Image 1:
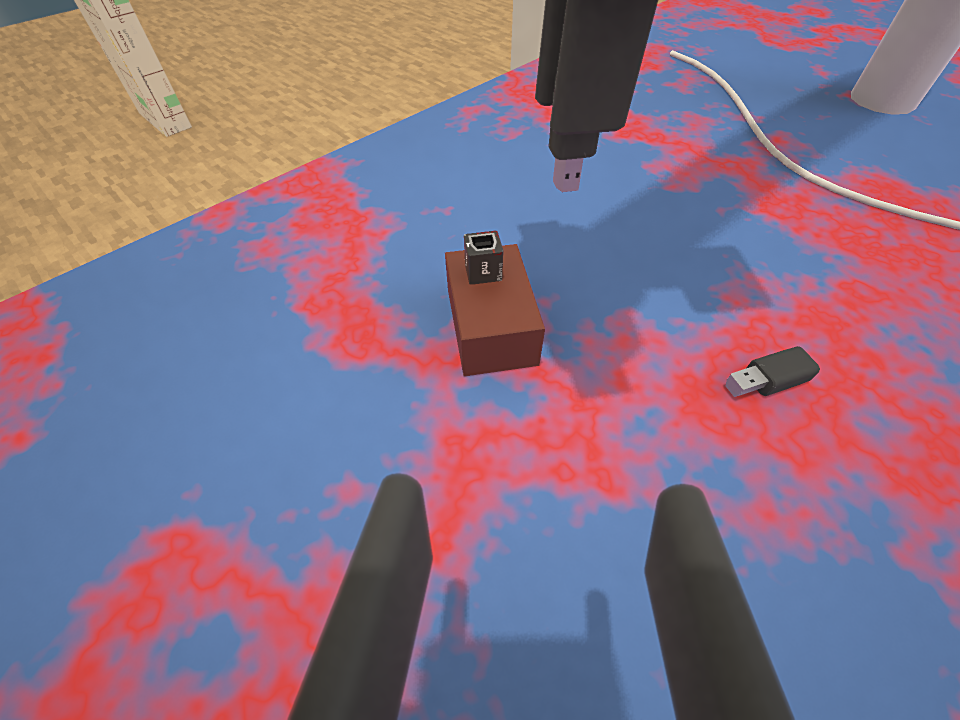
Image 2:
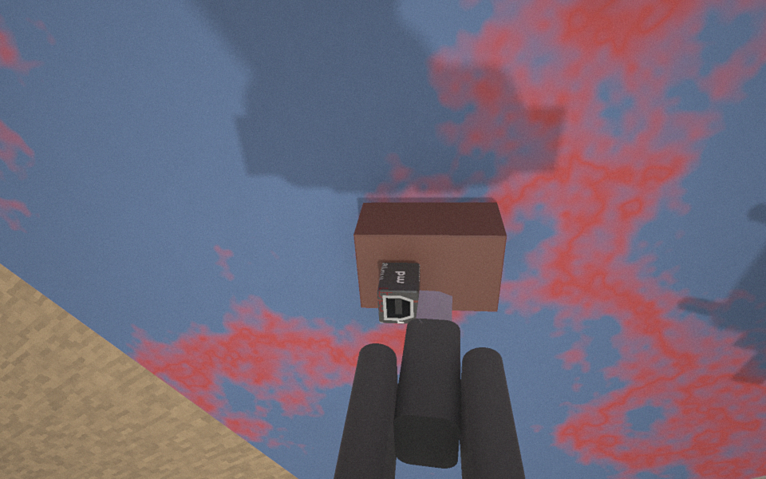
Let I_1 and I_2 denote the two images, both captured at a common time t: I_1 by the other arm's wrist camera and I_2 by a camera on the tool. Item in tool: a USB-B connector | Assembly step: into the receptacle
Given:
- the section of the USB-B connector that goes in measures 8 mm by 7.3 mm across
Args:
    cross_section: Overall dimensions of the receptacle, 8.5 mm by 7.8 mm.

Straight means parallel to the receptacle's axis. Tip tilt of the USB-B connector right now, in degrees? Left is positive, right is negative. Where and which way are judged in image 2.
-3°
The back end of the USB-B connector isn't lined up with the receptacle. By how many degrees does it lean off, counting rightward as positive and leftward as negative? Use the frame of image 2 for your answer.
-3°
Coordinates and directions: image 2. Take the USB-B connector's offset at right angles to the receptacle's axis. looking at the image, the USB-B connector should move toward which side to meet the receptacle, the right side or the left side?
the left side
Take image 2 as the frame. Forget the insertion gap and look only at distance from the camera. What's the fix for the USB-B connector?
Move it away from the camera.
